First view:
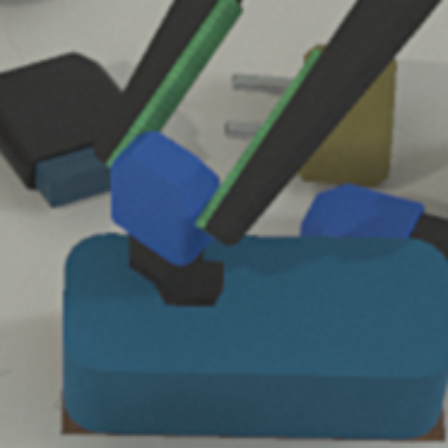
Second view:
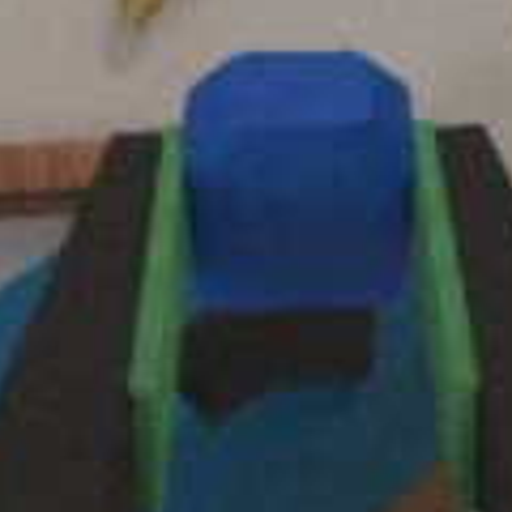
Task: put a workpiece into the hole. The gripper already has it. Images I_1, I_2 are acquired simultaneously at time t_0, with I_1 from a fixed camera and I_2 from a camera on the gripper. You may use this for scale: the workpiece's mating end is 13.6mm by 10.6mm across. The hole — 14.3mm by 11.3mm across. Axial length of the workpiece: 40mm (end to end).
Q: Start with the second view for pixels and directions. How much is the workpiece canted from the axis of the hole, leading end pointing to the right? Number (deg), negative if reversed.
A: 0
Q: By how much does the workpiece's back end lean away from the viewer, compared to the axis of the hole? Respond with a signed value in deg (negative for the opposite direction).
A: 0
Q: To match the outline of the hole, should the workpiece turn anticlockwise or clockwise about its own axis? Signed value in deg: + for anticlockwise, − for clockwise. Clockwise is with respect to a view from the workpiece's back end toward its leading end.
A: 38
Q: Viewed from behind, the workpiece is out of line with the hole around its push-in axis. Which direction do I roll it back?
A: Counterclockwise
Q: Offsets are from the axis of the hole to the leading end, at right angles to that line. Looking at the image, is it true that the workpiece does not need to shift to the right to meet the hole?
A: Yes
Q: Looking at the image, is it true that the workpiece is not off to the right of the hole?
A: No
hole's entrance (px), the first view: (189, 283)
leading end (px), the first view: (161, 262)
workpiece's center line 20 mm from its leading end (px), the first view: (164, 211)
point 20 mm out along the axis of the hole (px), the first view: (192, 232)
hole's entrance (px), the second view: (233, 350)
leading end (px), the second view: (303, 337)
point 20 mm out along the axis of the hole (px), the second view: (225, 234)
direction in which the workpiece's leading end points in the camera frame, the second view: [0.02, 0.74, 0.67]
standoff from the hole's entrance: 0.0013 m
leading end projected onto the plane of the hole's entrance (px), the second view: (303, 344)
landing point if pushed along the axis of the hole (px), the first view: (161, 266)
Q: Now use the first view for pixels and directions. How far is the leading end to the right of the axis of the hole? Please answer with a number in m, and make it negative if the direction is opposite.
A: -0.0060
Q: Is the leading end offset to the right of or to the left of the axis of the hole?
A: left
